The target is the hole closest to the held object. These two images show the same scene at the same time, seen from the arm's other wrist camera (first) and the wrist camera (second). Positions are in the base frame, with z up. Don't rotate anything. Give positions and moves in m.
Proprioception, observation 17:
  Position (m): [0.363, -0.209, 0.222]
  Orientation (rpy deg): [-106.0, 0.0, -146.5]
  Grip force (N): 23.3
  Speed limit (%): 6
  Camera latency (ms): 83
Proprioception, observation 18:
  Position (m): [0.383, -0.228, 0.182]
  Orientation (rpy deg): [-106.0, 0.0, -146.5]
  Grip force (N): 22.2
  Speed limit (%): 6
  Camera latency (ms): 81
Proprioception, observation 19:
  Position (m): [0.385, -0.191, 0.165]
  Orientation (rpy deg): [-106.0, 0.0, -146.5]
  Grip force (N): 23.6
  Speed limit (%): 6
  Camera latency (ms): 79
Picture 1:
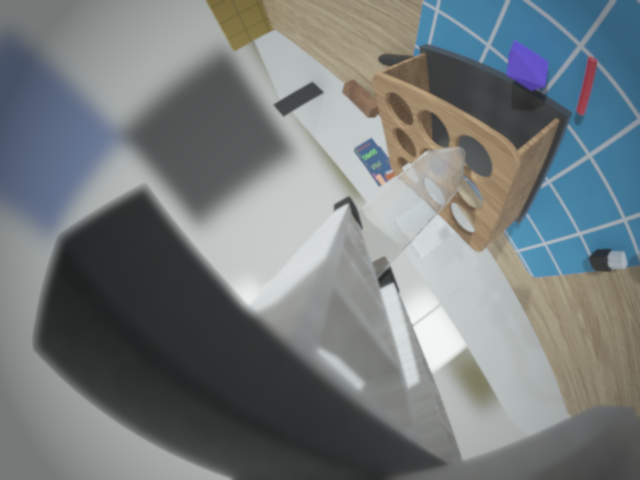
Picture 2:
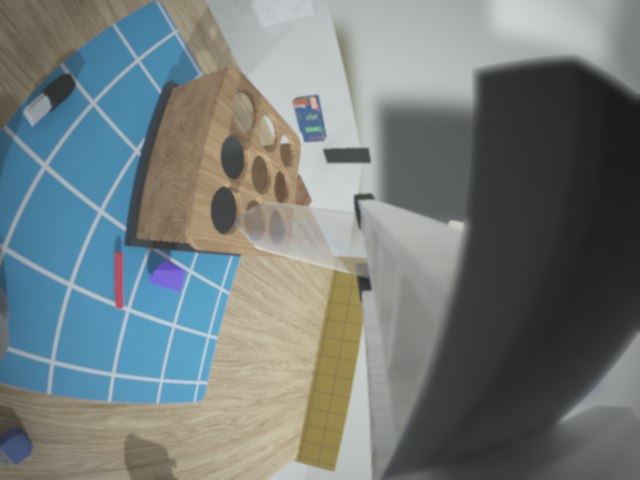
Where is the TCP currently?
[0.385, -0.191, 0.165]

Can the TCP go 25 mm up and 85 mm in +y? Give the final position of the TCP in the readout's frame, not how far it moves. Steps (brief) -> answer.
Now at [0.385, -0.191, 0.165]
Move by [0.000, 0.085, 0.025]
x: 0.385 + 0.000 = 0.385
y: -0.191 + 0.085 = -0.106
z: 0.165 + 0.025 = 0.190
Answer: [0.385, -0.106, 0.190]

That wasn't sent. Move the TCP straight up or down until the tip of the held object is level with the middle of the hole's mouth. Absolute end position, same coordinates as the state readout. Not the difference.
[0.385, -0.191, 0.158]

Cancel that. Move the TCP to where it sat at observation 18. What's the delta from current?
[-0.002, -0.037, 0.017]

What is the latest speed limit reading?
6%
